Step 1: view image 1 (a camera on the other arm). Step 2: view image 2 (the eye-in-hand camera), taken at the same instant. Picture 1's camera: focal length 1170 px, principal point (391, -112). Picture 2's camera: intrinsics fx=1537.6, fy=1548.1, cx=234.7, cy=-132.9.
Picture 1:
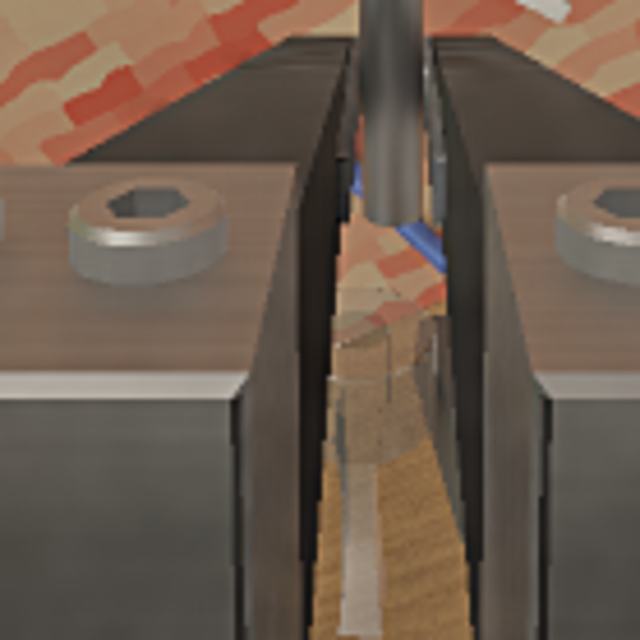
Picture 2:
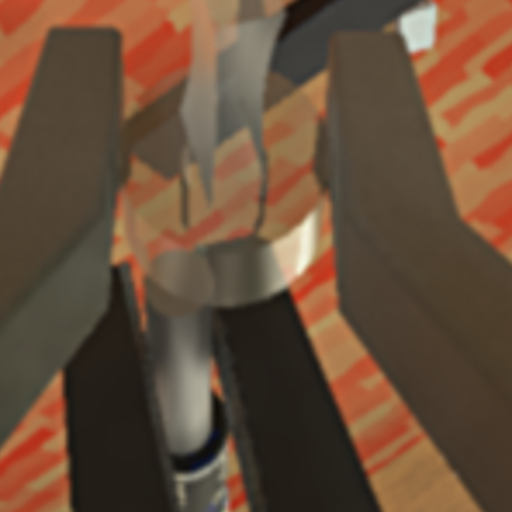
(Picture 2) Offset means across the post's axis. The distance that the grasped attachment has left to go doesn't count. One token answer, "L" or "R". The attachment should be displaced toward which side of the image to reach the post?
L
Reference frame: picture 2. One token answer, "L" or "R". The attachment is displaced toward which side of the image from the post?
R
